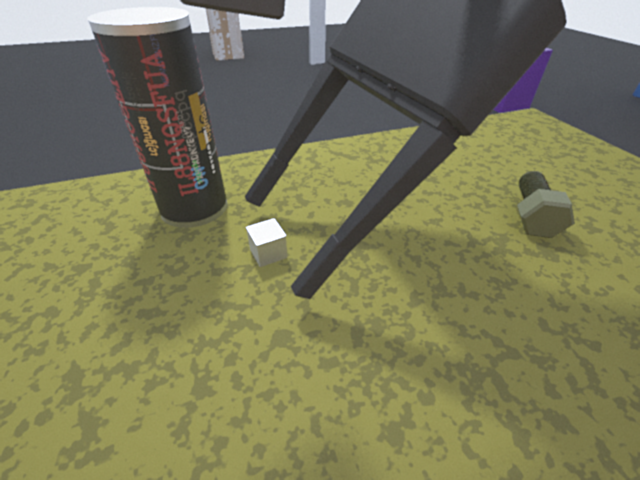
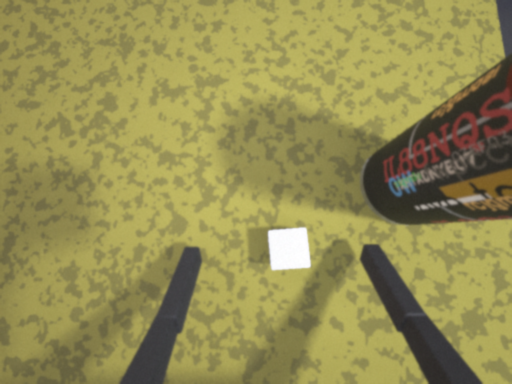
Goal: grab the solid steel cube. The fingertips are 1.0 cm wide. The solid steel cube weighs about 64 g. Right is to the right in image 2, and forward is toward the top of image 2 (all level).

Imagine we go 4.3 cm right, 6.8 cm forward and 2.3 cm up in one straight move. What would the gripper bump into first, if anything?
The can
